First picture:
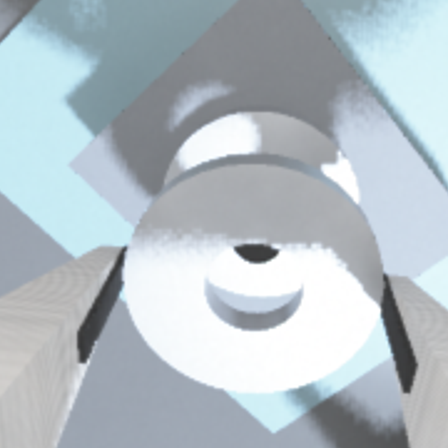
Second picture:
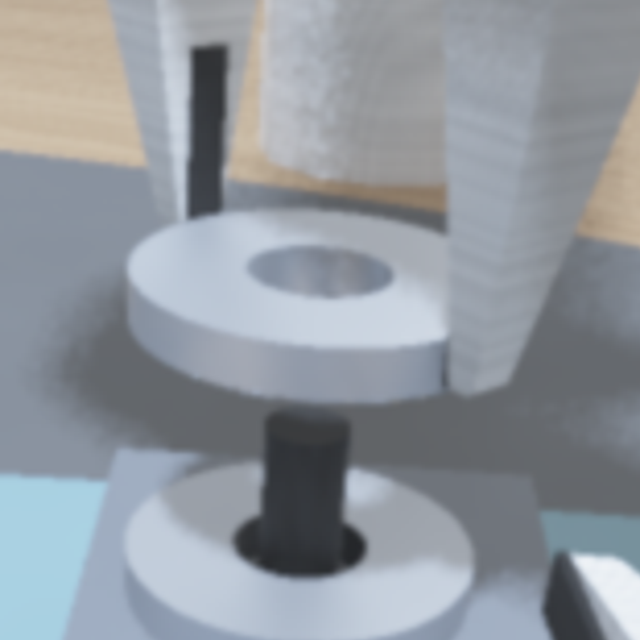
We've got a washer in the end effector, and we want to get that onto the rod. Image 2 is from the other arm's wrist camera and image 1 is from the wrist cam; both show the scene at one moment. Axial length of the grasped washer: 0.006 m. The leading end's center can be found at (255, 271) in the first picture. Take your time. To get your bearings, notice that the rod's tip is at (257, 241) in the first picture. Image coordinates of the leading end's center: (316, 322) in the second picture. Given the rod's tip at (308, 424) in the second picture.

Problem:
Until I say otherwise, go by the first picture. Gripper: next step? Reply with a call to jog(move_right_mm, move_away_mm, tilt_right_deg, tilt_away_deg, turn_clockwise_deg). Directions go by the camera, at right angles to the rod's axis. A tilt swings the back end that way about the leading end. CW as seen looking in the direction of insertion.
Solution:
jog(-0.2, 0.1, 0, 0, 0)
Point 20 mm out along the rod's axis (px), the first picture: (252, 291)
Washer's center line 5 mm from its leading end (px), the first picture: (254, 285)
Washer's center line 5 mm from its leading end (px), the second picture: (319, 281)
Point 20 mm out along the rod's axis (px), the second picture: (318, 265)
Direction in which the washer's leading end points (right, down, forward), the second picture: [-0.04, 0.86, 0.50]
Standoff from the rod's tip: 13.1 mm
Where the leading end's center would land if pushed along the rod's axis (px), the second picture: (309, 425)
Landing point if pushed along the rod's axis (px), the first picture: (258, 240)
